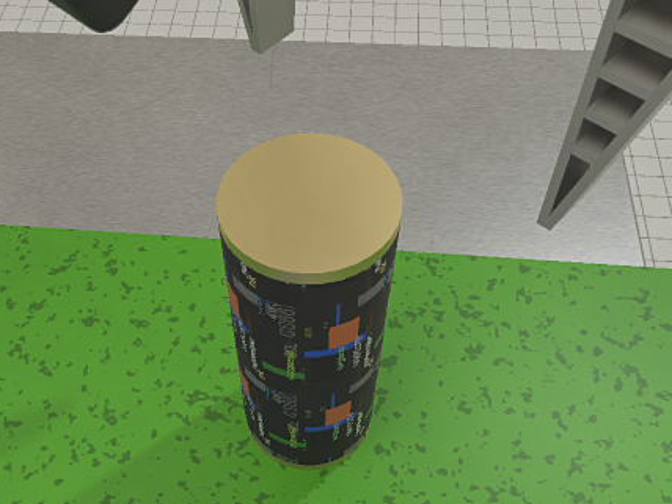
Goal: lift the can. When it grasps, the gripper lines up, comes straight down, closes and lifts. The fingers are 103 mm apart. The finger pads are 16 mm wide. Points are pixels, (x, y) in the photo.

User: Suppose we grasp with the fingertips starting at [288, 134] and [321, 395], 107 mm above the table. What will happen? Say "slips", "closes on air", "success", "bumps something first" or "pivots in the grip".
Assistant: success
